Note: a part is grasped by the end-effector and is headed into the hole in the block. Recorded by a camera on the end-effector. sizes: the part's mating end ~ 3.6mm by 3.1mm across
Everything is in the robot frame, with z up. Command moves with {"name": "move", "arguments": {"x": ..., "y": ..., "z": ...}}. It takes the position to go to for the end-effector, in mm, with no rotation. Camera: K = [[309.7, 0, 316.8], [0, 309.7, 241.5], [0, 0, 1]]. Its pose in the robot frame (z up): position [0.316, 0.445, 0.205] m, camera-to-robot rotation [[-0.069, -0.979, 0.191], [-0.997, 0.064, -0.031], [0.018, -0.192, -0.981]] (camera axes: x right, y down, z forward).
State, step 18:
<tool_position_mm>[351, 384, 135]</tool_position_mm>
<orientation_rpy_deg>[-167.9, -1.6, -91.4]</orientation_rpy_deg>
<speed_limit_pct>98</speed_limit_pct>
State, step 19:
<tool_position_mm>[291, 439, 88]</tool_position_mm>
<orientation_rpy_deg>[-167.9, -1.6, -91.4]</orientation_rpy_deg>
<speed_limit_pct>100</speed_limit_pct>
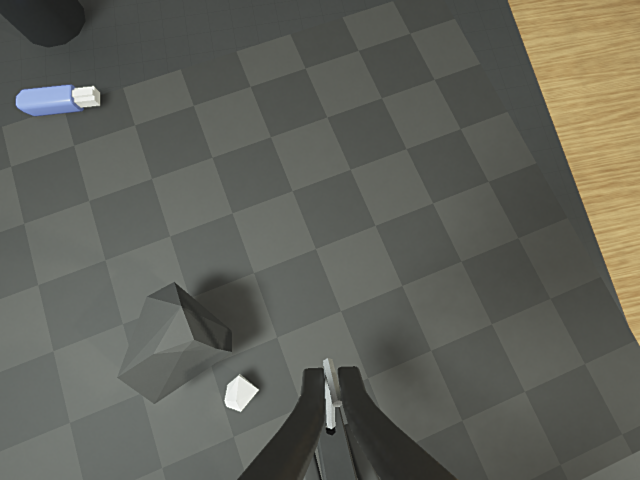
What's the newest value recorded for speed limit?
100%
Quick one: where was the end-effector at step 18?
[351, 384, 135]
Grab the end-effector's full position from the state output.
[291, 439, 88]
